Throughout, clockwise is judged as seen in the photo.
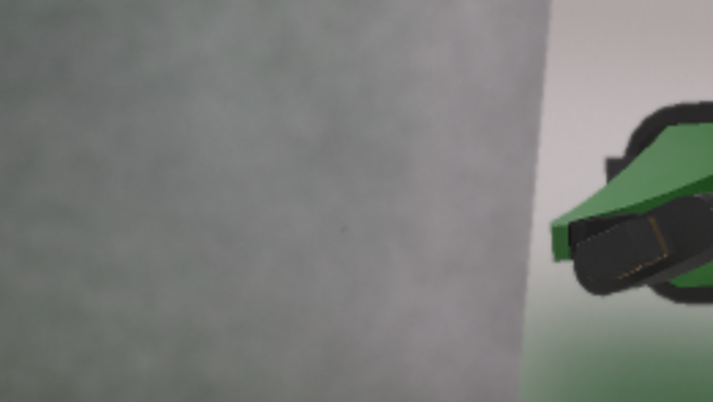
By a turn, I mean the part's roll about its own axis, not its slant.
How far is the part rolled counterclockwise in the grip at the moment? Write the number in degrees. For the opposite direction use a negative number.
+20.7
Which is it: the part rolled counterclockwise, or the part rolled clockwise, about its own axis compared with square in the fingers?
Counterclockwise
